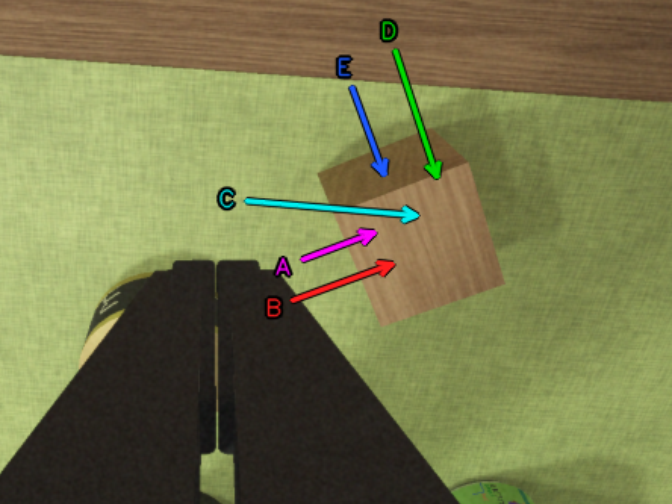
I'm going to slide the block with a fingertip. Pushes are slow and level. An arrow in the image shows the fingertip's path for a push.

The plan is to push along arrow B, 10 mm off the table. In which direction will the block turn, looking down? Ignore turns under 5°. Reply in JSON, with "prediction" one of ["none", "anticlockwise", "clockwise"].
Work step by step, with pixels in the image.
The push goes from (292, 300) to (391, 264).
In the image, it goes mostly right.
The center of mass is at (406, 226). Projected to the push's height, it's at (398, 213).
The push's line passes below the center of mass.
Pushing right, below the center of mass, turns it counterclockwise.
Answer: {"prediction": "anticlockwise"}
